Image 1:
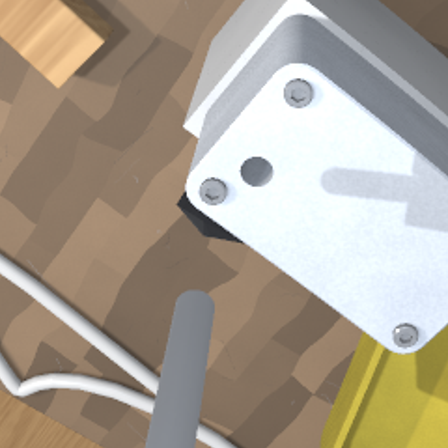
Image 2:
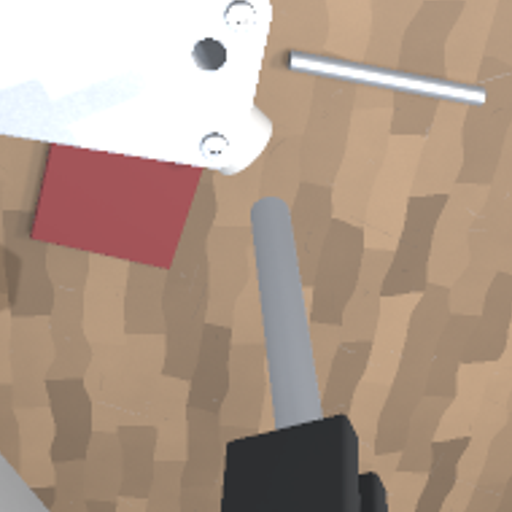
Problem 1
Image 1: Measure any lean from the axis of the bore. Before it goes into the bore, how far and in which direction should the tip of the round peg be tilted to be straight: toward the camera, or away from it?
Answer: 2° toward the camera
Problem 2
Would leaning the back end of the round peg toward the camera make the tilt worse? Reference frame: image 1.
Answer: Yes
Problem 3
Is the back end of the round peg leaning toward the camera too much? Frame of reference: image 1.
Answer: Yes
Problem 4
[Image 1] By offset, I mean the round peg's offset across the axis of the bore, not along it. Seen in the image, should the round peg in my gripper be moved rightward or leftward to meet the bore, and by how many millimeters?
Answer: Rightward, 6 mm
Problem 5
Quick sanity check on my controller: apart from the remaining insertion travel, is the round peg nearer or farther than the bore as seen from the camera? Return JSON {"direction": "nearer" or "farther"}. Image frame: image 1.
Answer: {"direction": "nearer"}
